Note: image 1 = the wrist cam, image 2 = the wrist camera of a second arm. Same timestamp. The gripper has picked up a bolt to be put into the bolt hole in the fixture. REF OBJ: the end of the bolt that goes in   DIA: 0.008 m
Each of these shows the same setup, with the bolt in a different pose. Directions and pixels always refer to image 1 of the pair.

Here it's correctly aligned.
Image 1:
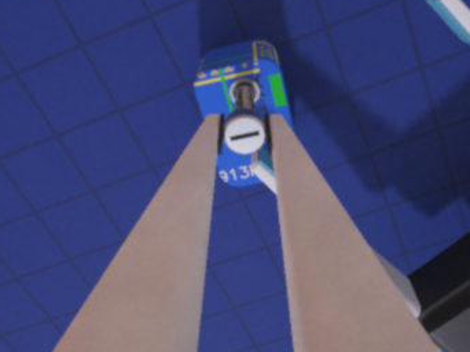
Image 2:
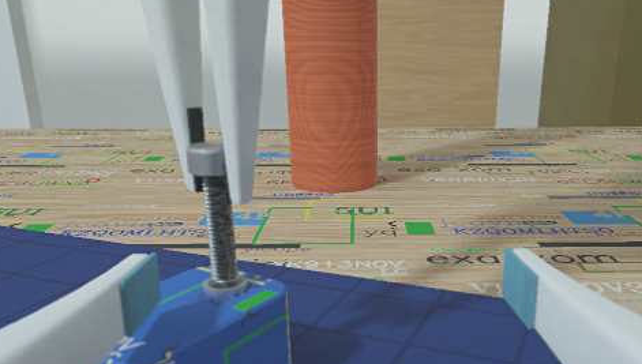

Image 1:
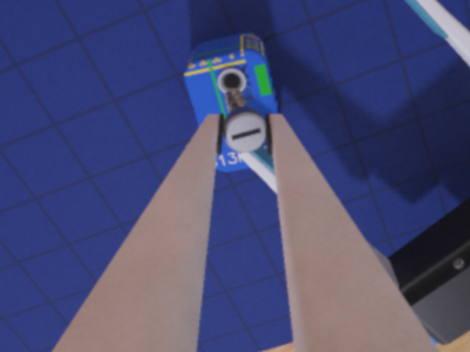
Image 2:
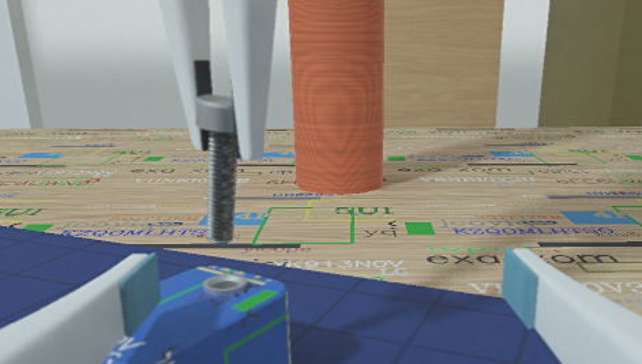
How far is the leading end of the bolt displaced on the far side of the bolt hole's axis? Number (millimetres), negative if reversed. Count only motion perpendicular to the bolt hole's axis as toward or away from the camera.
1.1

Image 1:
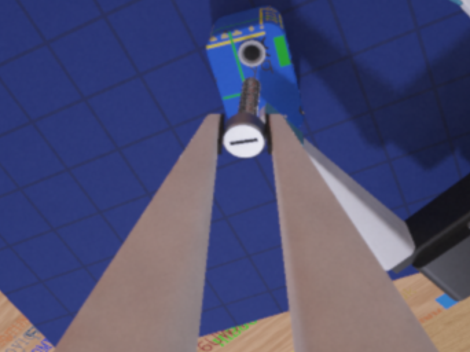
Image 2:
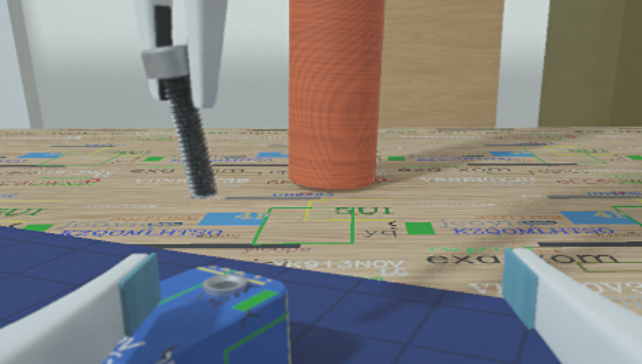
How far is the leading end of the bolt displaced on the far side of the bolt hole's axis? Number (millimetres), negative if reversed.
4.2
